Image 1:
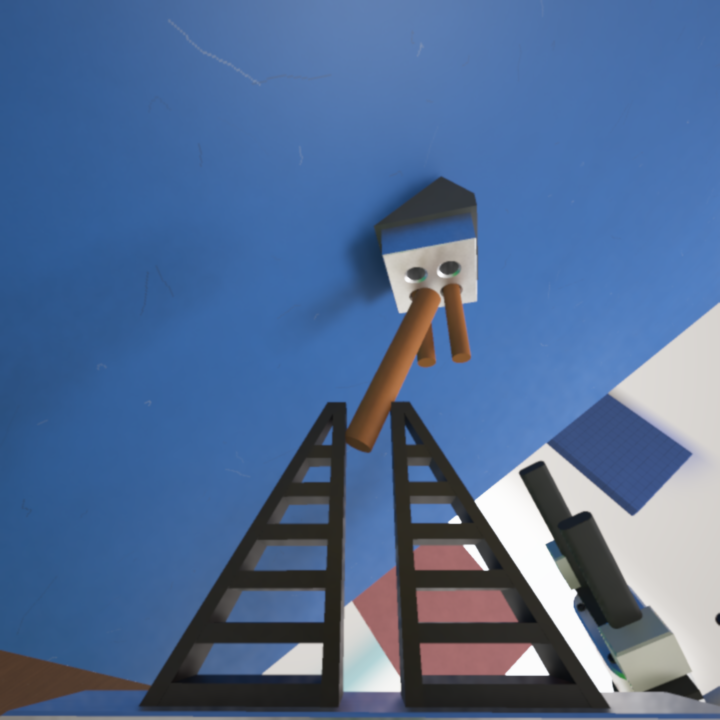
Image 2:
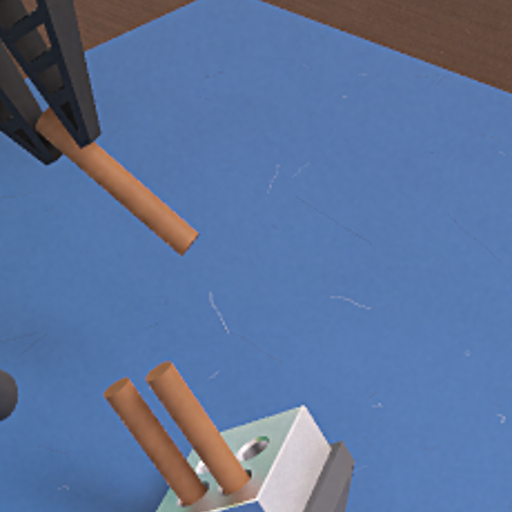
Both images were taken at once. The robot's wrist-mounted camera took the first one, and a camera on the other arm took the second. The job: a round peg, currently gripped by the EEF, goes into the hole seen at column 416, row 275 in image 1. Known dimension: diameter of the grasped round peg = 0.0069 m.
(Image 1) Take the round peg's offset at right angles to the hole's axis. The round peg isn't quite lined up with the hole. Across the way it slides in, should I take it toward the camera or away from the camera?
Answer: away
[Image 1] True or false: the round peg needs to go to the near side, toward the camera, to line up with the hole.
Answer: False
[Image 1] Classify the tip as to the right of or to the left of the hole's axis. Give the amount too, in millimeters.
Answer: right, 3 mm
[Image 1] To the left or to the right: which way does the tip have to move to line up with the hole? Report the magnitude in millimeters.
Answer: left, 3 mm
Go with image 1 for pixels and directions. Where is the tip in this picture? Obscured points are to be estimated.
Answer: (428, 296)
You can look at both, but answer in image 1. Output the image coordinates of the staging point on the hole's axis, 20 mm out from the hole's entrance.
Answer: (419, 316)
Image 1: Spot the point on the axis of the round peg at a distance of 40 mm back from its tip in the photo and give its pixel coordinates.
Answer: (366, 423)
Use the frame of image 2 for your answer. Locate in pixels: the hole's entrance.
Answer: (211, 461)
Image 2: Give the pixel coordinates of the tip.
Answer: (190, 245)
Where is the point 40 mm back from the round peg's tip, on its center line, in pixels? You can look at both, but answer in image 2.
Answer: (61, 132)
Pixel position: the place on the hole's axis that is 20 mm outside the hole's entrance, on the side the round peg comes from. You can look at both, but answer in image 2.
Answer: (167, 397)
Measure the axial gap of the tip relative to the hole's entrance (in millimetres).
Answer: 40 mm
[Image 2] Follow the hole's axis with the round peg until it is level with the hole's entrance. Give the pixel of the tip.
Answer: (272, 375)
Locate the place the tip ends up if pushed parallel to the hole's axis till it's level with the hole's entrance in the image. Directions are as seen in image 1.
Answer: (417, 199)
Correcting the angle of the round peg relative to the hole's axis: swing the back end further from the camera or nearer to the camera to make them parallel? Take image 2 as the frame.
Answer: nearer
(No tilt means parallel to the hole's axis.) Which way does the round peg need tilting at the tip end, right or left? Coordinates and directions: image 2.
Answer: Left
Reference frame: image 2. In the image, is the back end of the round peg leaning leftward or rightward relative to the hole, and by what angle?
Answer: Leftward, 16°
